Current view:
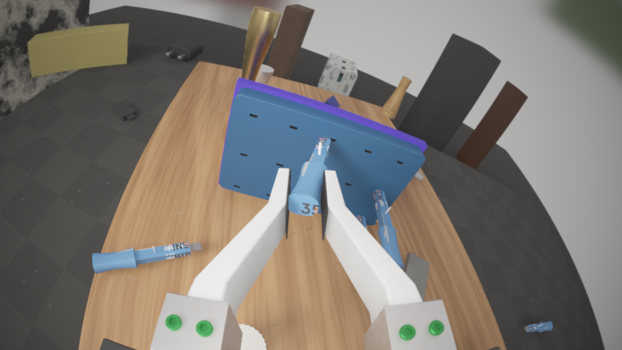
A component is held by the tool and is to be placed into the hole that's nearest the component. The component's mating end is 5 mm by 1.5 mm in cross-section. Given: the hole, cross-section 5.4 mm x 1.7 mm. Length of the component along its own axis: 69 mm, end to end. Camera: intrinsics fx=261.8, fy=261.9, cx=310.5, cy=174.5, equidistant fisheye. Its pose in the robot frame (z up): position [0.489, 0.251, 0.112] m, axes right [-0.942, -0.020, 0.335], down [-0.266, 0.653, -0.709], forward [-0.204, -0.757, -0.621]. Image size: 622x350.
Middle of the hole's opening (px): (332,139)
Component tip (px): (326,138)
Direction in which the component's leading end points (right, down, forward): [0.18, -0.48, 0.86]
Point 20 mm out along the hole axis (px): (333,159)
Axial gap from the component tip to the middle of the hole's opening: 0.7 mm
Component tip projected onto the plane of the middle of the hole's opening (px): (326,137)
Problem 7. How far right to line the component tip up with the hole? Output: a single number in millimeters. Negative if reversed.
3.4
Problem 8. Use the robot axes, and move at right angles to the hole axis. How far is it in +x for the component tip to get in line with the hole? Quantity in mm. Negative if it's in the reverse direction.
-3.8
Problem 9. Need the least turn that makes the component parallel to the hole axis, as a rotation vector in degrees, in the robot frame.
[-8, 0, 13]
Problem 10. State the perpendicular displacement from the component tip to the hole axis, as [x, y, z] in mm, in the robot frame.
[-3.8, 0.0, -0.2]
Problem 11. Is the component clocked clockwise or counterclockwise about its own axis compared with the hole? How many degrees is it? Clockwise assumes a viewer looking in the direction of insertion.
Unclear from this view: probably between 8° counterclockwise and 42° counterclockwise. I'd look again from closer, or from another side.
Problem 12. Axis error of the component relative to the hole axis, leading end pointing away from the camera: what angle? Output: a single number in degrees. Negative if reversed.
12
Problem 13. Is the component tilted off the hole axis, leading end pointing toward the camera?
No
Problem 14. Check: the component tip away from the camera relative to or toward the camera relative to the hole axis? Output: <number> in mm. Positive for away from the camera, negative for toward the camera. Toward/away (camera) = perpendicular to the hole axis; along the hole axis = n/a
-1.8
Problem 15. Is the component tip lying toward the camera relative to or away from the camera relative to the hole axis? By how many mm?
1.8 mm toward
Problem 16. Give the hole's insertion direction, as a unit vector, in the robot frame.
[0.00, -1.00, 0.00]
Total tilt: 15°
